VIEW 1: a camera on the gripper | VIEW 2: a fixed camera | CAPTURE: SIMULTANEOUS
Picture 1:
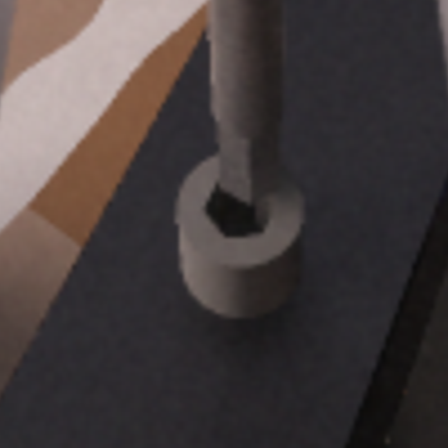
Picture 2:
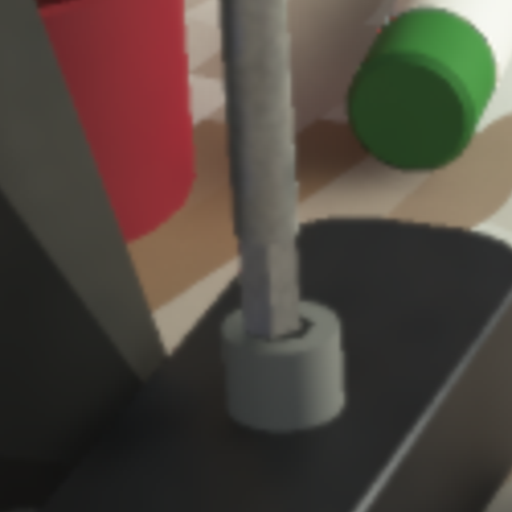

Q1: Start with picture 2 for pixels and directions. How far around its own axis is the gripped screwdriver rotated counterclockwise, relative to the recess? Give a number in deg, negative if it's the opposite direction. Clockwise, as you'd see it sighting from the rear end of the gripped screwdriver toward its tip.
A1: 24

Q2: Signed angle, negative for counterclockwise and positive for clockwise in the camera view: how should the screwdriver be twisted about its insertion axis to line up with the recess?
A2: 24°

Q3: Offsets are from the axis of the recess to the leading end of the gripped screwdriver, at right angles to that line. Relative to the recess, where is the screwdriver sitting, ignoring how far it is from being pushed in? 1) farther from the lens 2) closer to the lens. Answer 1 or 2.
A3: 2

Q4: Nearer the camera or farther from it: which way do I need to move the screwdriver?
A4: Farther from it.

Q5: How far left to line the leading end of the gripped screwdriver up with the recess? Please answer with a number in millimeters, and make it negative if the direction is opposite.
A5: -0.9
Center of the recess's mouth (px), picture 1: x=240, y=206
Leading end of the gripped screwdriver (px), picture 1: x=250, y=175
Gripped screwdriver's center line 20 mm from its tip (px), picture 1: x=246, y=32
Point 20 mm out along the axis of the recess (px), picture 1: x=234, y=64
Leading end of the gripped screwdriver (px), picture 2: x=271, y=327
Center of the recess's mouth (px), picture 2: x=280, y=326
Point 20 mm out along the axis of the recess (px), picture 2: x=269, y=133
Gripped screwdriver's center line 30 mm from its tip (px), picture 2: x=253, y=30
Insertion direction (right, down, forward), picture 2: [-0.03, 0.86, 0.51]
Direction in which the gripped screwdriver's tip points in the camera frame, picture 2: [-0.03, 0.86, 0.50]
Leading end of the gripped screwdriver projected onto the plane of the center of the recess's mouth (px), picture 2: x=272, y=338
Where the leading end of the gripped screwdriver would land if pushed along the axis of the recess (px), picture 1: x=250, y=183
